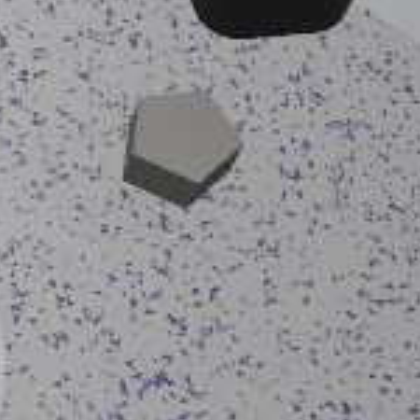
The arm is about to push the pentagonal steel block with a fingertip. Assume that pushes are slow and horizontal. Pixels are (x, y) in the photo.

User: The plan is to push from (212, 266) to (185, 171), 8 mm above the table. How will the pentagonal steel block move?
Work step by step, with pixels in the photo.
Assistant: In the photo, it goes mostly up.
The center of mass is at (178, 146).
The push's line passes through the center of mass.
Pushing up, through the center of mass, slides it with almost no turn.
Answer: It slides along with almost no turn.
